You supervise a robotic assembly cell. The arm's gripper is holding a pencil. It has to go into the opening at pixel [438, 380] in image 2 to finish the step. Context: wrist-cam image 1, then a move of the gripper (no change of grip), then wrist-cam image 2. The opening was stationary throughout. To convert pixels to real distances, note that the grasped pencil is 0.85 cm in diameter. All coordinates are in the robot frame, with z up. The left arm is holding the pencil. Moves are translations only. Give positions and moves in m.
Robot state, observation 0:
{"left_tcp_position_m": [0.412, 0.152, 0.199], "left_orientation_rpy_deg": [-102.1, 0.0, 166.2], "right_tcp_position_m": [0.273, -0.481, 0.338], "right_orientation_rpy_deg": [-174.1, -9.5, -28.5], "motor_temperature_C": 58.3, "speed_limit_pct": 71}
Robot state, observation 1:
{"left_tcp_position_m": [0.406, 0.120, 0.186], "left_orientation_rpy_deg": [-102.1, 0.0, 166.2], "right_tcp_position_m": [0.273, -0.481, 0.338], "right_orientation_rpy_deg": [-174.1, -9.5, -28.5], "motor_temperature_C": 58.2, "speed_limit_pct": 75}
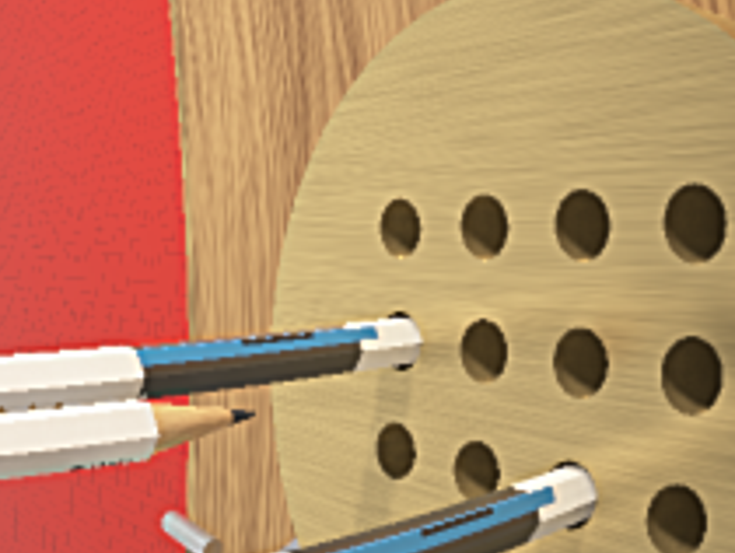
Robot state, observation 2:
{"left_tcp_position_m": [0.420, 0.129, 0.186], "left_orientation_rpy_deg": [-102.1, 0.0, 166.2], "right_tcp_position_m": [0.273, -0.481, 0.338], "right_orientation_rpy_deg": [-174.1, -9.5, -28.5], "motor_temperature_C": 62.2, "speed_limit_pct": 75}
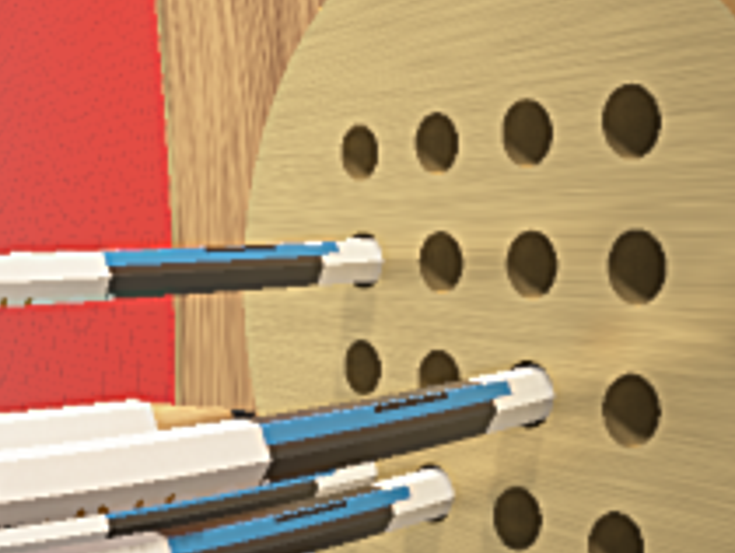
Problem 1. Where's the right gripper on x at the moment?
0.273

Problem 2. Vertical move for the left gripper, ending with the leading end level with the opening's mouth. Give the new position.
[0.420, 0.129, 0.145]

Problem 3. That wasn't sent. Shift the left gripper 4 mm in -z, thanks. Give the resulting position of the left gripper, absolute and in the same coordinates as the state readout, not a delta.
[0.420, 0.129, 0.182]
